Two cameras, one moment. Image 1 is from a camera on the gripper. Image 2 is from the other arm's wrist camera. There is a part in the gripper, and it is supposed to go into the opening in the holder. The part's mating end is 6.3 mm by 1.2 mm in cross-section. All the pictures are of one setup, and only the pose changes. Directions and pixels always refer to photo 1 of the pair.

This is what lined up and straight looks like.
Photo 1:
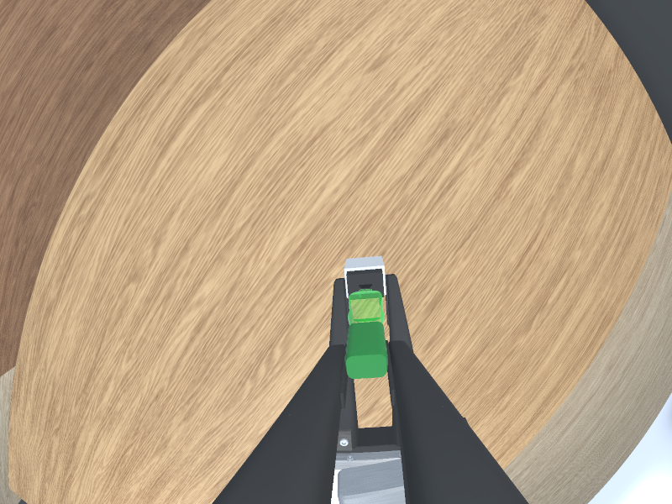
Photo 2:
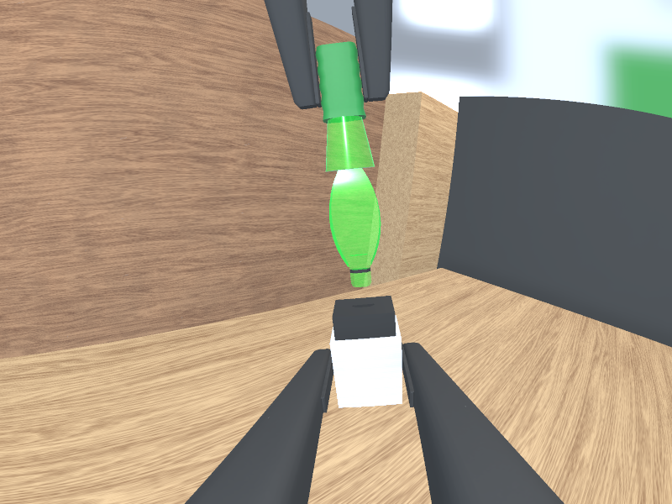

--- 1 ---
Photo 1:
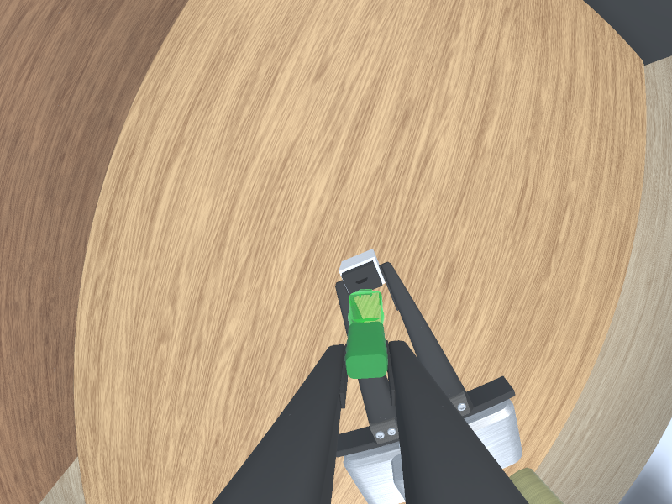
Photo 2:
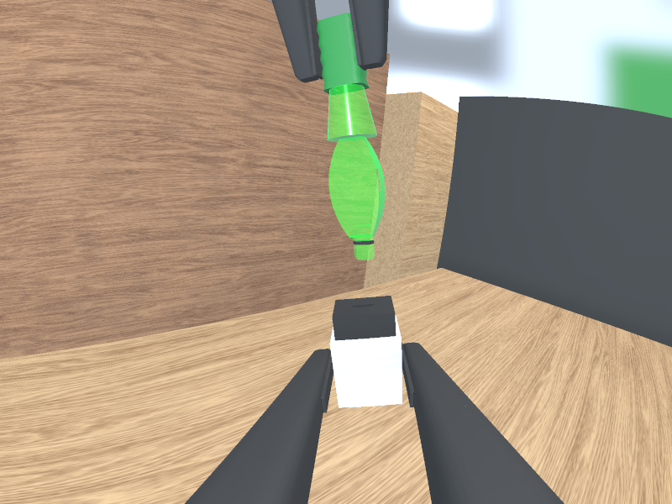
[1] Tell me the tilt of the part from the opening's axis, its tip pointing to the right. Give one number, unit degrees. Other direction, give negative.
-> 0

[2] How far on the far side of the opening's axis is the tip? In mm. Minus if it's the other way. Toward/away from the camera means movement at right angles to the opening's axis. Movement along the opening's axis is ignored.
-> 0.3

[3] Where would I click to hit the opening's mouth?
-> (362, 281)

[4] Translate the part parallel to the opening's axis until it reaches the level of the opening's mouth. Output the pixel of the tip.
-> (365, 281)

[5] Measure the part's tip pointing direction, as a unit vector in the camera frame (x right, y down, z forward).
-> [0.08, -0.18, 0.98]

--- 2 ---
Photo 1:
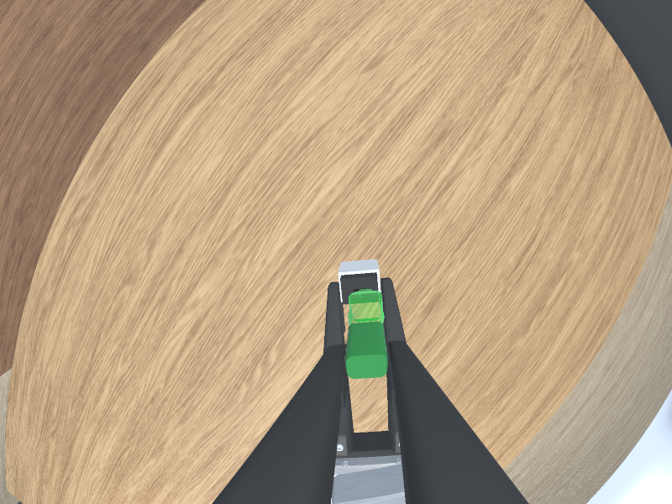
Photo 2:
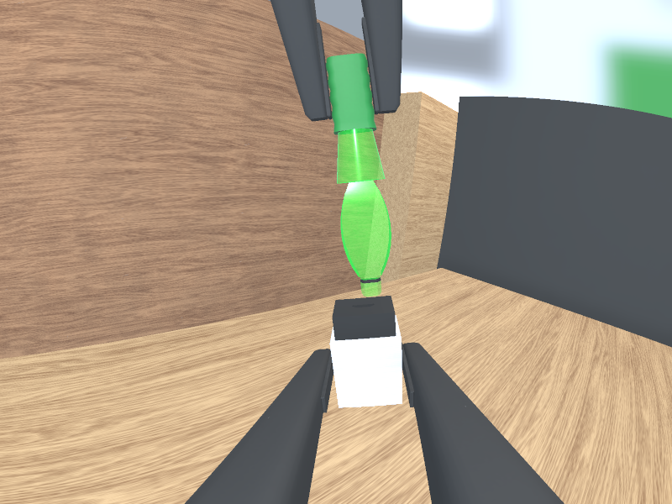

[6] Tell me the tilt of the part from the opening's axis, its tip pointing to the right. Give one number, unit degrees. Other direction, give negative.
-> 0

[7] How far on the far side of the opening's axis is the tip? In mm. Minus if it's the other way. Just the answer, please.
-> -1.1

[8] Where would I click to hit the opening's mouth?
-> (359, 290)

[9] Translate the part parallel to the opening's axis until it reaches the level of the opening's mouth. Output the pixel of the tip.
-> (365, 288)

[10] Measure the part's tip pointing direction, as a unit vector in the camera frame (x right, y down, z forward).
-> [0.08, -0.18, 0.98]

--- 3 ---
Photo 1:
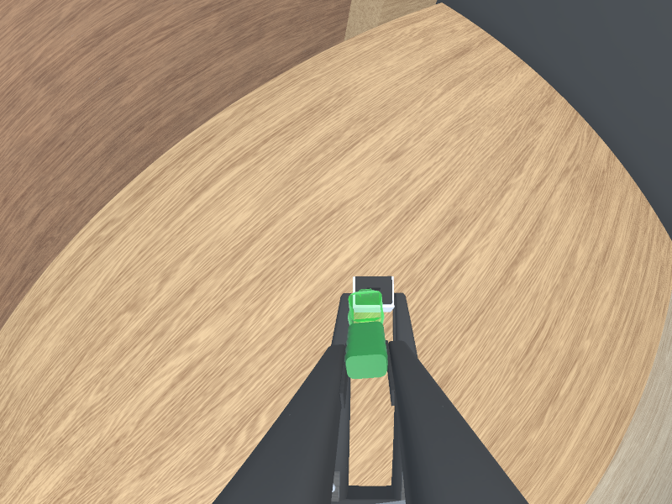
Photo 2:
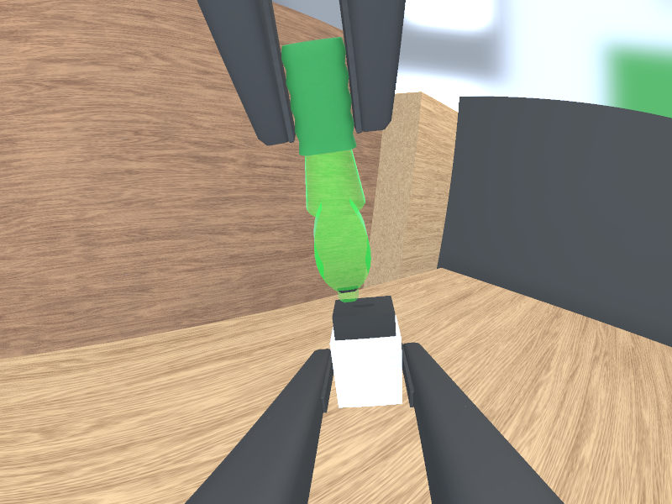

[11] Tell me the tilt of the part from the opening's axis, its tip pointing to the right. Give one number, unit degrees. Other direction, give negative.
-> 0

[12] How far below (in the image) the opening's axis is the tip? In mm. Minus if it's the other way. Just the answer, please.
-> 0.6

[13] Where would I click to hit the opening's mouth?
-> (373, 289)

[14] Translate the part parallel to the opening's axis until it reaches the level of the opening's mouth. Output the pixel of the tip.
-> (365, 290)

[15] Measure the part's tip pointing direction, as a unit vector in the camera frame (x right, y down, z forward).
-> [0.08, -0.18, 0.98]

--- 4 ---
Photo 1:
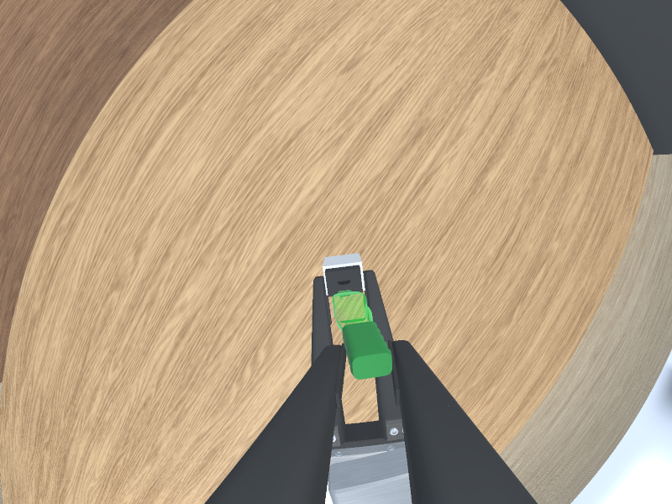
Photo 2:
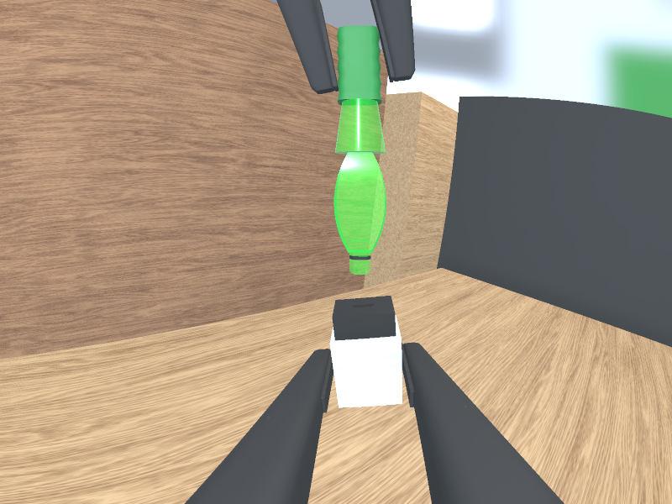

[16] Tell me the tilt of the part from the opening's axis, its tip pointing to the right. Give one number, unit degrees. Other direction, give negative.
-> -6

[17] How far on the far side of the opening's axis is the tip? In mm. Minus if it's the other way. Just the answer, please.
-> 1.4

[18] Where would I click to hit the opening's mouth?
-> (344, 282)

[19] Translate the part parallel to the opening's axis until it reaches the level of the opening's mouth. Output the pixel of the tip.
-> (344, 285)

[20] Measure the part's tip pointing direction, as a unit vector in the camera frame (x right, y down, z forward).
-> [-0.08, -0.17, 0.98]
